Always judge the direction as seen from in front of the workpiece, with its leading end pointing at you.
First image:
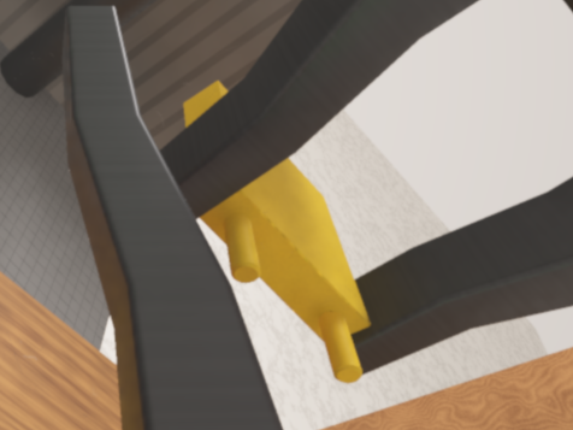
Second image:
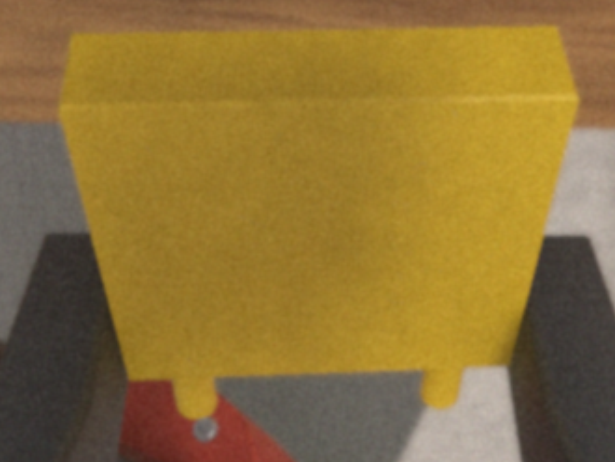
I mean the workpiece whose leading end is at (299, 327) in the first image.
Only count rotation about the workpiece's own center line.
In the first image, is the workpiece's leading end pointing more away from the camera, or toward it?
Toward

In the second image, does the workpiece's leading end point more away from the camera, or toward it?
Away

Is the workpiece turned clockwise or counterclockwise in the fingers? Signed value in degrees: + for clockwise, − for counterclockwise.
+3

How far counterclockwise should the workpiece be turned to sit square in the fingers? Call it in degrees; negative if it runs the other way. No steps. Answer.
+3
